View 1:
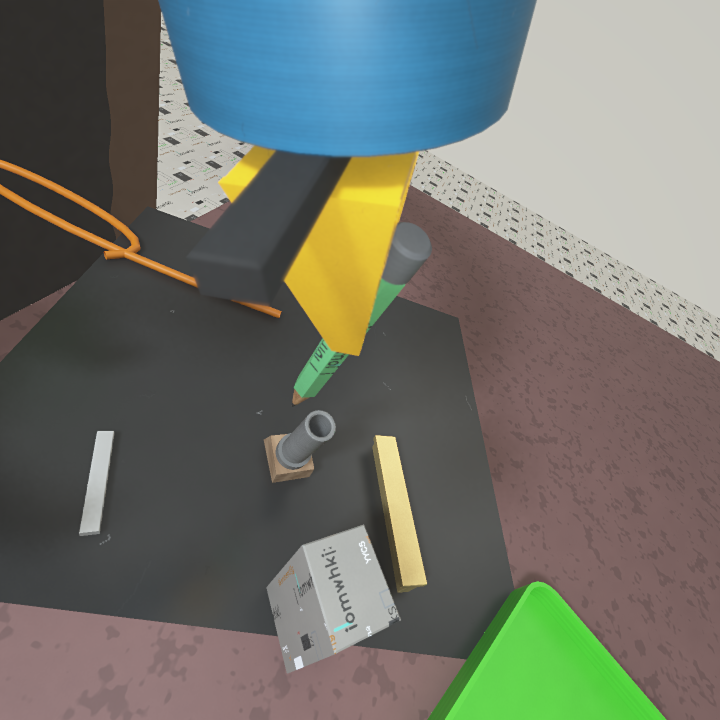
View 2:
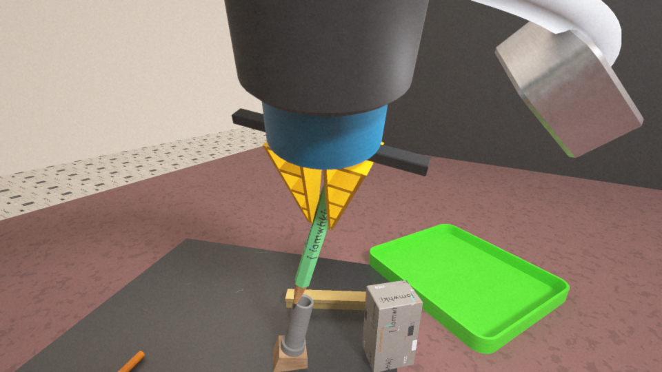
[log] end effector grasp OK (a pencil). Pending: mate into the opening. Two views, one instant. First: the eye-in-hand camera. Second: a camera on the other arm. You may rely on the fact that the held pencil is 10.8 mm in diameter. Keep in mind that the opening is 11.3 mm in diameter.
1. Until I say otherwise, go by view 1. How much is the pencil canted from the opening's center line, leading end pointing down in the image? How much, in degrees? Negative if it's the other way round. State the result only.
-4

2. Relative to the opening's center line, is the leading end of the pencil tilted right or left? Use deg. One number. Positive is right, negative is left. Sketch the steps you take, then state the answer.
Leading end at (292, 405)
50 mm back along its center line: (325, 359)
If it were straight, that would be at (333, 354)
The difference has a component of 7.4 px left
At about 2.66 px/mm, that's 7.4 / 2.66 = 2.8 mm
Its back end leans asin(2.8 / 50) = 3° that way, so its leading end points right
So: 3

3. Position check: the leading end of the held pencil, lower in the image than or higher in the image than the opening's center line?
Higher

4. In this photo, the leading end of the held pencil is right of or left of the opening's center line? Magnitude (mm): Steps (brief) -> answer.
Leading end at (292, 405), opening at (320, 425)
Gap along the axis ≈ 3.7 mm
Pushed straight in, it lands at (290, 408)
Its miss has a component of 31.9 px left
Scale that way ≈ 2.05 px/mm
Offset = 31.9 / 2.05 = 15.6 mm
So: Left, 15.6 mm
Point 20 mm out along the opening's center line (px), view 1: (337, 409)
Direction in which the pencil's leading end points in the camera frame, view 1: [-0.38, 0.42, 0.82]
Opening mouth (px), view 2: (303, 300)
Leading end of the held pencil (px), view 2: (293, 308)
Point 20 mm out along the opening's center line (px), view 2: (309, 278)
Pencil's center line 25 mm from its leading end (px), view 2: (302, 281)
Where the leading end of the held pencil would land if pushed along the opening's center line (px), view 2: (292, 312)

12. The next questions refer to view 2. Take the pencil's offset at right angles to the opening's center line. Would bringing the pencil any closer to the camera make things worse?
Yes

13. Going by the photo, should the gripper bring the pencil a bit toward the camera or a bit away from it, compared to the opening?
A bit away from the camera, 15.4 mm.
